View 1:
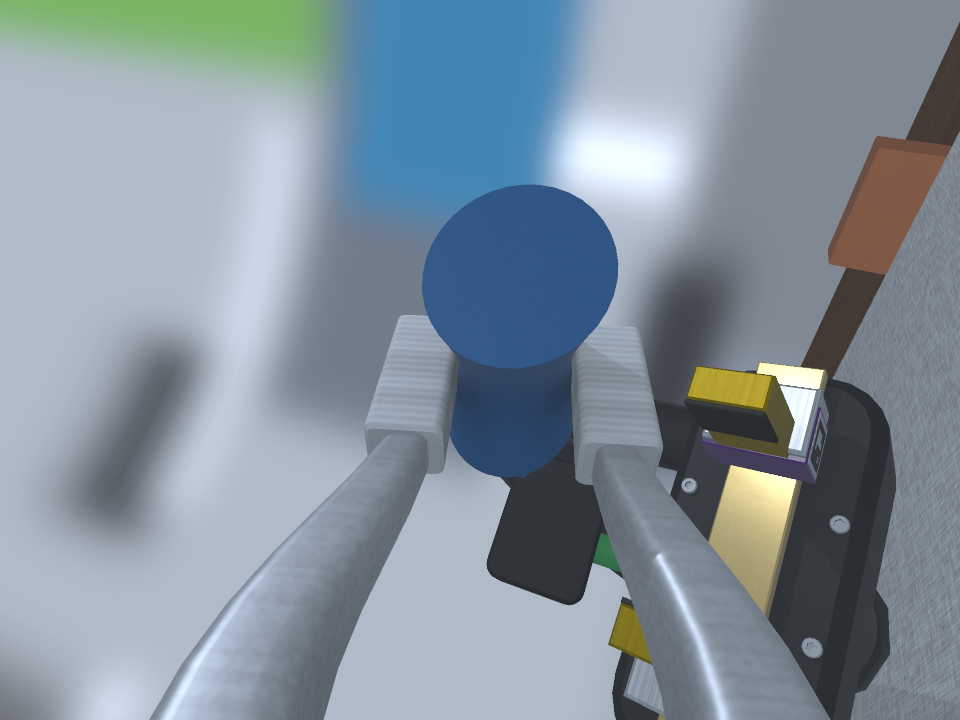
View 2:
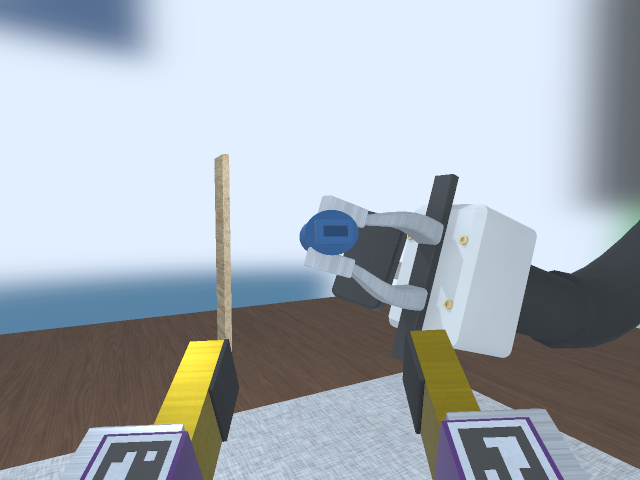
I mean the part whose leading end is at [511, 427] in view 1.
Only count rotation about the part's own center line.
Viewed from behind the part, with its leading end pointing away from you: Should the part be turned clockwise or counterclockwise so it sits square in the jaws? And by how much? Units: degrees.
16° counterclockwise

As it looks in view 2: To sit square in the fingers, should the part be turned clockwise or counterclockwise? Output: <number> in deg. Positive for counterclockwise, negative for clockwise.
-16

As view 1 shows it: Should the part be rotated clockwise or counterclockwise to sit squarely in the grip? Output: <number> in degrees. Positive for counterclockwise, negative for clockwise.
+16

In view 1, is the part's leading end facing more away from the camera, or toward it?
Away

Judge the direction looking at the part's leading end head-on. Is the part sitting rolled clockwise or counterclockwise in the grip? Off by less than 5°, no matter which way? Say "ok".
Counterclockwise
